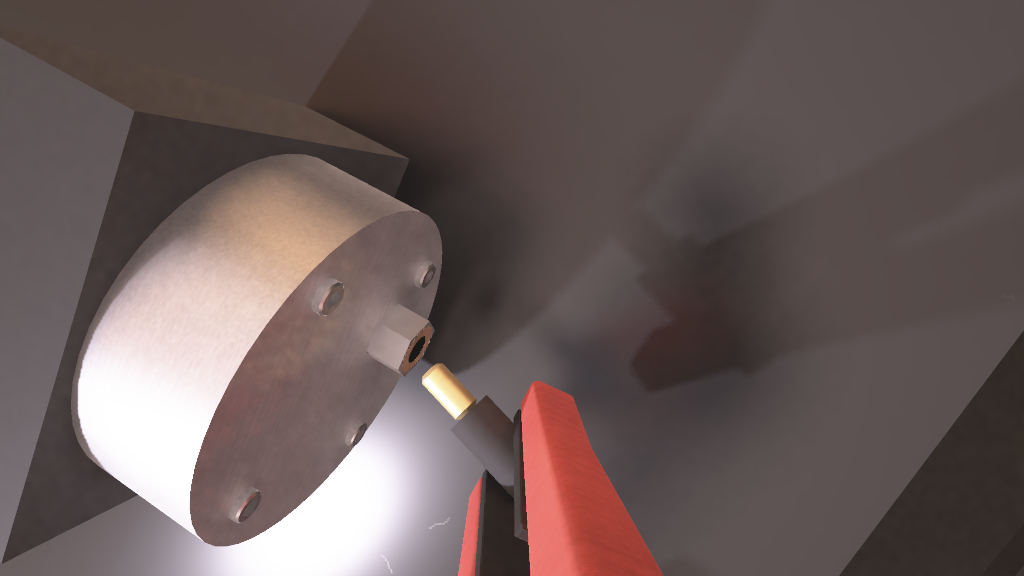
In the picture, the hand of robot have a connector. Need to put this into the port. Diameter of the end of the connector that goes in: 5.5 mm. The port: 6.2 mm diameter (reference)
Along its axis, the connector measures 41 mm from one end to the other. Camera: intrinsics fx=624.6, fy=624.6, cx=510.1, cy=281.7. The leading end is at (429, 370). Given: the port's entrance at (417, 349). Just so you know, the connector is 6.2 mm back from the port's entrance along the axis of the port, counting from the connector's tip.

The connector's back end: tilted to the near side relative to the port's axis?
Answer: no
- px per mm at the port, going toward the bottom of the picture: 4.9
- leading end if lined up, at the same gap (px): (442, 364)
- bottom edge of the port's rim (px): (409, 362)

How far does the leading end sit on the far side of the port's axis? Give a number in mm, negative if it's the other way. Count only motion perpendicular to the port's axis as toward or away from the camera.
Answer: -6.2

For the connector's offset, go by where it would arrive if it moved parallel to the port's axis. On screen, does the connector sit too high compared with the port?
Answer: No

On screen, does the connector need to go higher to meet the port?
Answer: Yes

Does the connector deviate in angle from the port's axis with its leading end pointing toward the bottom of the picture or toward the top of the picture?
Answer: up

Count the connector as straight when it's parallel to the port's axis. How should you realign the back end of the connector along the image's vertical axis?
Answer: Tilt it up
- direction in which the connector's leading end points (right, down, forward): [-0.69, -0.71, 0.12]
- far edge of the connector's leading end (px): (431, 370)
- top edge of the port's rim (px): (424, 336)
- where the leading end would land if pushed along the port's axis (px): (403, 354)
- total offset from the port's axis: 6.6 mm
